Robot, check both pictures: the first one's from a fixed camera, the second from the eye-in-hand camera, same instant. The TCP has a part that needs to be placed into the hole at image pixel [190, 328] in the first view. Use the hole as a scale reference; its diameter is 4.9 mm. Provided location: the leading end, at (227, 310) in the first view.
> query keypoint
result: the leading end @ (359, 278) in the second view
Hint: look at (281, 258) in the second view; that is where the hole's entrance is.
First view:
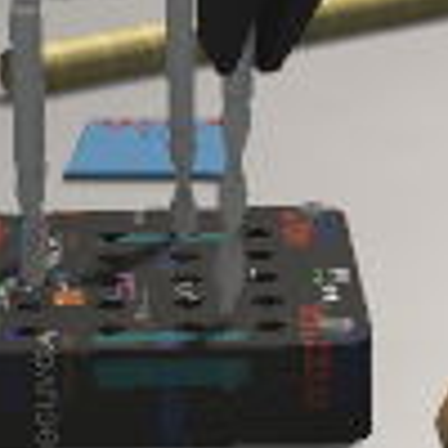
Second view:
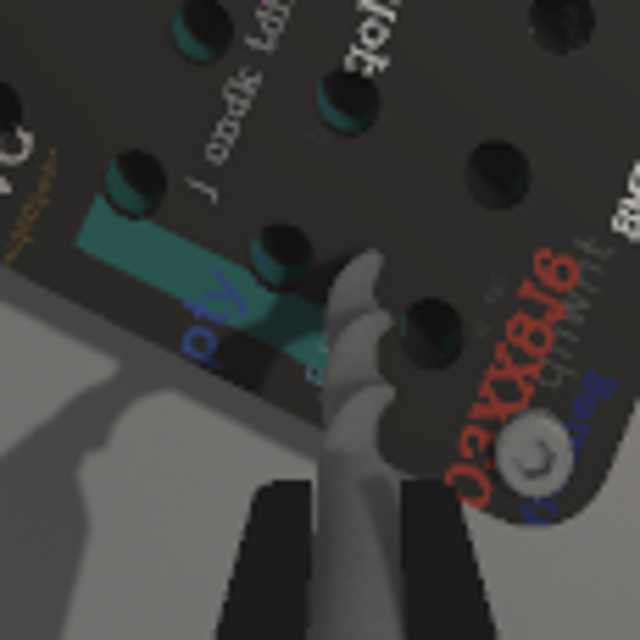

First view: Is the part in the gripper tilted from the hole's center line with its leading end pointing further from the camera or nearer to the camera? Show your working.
If it were straight, the part would be seen about 72° from end-on
It's seen about 74° from end-on
Its tail end leans 74 - 72 = 2° further from the camera, so its leading end points nearer to the camera
Final answer: Nearer

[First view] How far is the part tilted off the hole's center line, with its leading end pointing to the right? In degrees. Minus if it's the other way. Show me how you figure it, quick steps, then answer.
Leading end at (227, 310)
30 mm back along its center line: (235, 115)
If it were straight, that would be at (224, 116)
The difference has a component of 11.6 px to the right
At about 6.8 px/mm, that's 11.6 / 6.8 = 1.7 mm
Its tail end leans asin(1.7 / 30) = 3° that way, so its leading end points to the left
Final answer: -3

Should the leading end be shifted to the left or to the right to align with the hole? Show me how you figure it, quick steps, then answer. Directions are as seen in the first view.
Leading end at (227, 310), hole at (190, 328)
Gap along the axis ≈ 2.0 mm
Pushed straight in, it lands at (227, 323)
Its miss has a component of 37.0 px to the right
Scale that way ≈ 6.66 px/mm
Offset = 37.0 / 6.66 = 5.6 mm
Final answer: Left

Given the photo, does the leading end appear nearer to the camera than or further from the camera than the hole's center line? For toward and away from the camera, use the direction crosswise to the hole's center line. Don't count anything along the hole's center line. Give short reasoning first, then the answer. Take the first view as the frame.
The first view: leading end at (227, 310), hole at (190, 328)
The second view: leading end at (359, 278), hole at (281, 258)
Let g be the gap along the axis, d the offset away from the first view's camera, and s the offset to the right in the first view
s ≈ 5.6 mm
In the first view it looks 2.5 mm out along the axis: 0.95 g + 0.32 d = 2.5
In the second view it looks -0.6 mm out along the axis: 0.34 g - 0.93 d + 0.12 s = -0.6
Solving: g = 1.9 mm, d = 2.1 mm
Final answer: Further

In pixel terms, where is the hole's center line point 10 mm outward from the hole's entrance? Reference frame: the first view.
(189, 264)

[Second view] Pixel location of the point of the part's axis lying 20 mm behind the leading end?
(358, 397)

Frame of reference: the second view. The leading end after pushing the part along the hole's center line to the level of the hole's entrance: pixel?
(361, 268)
